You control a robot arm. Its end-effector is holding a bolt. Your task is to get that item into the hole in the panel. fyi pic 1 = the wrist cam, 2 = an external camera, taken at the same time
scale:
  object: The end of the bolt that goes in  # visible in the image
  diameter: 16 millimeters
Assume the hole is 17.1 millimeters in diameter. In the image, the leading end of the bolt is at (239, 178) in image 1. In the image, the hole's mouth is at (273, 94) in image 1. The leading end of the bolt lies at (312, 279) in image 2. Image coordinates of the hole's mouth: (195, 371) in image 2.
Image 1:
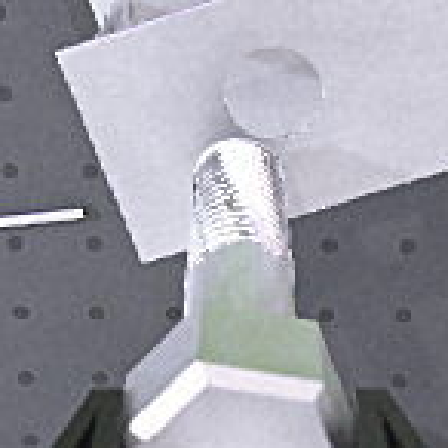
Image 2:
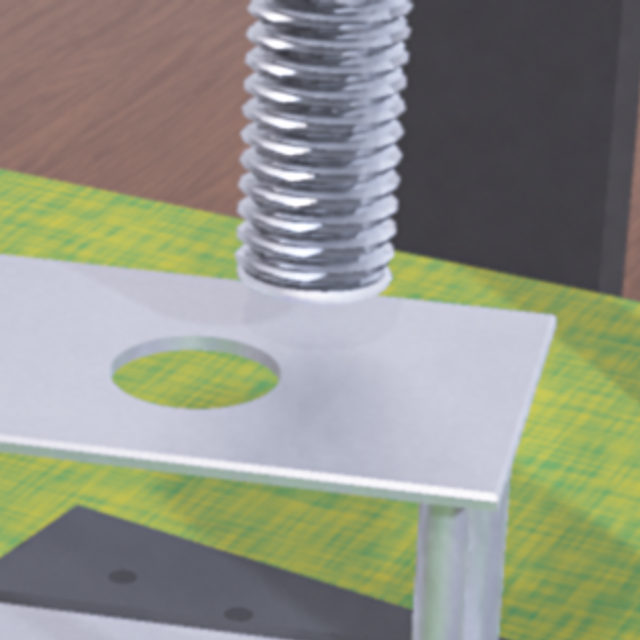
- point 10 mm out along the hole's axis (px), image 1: (274, 113)
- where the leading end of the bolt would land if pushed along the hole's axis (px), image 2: (310, 340)
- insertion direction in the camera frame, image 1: [0.01, -0.39, 0.92]
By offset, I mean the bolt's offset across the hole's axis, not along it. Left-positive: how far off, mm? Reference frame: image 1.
6 mm
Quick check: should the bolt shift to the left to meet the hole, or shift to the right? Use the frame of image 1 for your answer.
It should shift to the right.
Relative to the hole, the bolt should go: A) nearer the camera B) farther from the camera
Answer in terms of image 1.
A
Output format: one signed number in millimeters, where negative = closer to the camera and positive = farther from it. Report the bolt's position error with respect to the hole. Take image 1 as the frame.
13
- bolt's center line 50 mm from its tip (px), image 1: (239, 341)
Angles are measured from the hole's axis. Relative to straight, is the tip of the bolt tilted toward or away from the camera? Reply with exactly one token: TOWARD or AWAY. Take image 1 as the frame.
TOWARD
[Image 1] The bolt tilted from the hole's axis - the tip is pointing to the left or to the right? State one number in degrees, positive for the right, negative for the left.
-0.4
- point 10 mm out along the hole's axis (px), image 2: (196, 279)
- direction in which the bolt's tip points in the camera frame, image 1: [0.00, -0.45, 0.89]
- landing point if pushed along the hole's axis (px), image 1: (239, 163)
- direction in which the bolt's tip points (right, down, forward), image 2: [-0.05, 0.90, 0.42]
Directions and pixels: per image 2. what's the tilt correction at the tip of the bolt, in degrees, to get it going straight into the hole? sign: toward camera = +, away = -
-3.4°
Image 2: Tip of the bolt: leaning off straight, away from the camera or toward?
Toward
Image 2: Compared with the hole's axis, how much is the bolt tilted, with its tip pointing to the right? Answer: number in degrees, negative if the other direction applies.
-1.5
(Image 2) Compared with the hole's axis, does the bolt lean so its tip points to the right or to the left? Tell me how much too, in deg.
left, 1.5°
